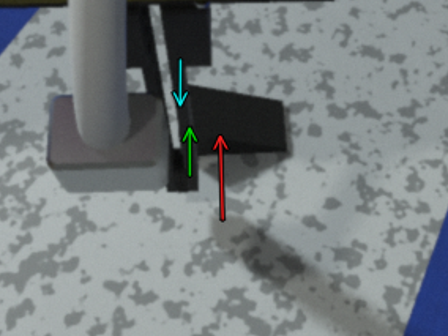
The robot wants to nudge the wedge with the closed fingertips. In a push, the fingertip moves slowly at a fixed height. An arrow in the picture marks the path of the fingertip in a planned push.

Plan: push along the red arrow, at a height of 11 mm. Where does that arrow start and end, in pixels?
From (222, 219) to (220, 136)

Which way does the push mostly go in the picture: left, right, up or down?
up

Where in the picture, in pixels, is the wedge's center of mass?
(220, 121)

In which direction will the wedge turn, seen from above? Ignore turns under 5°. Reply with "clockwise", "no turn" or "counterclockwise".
no turn
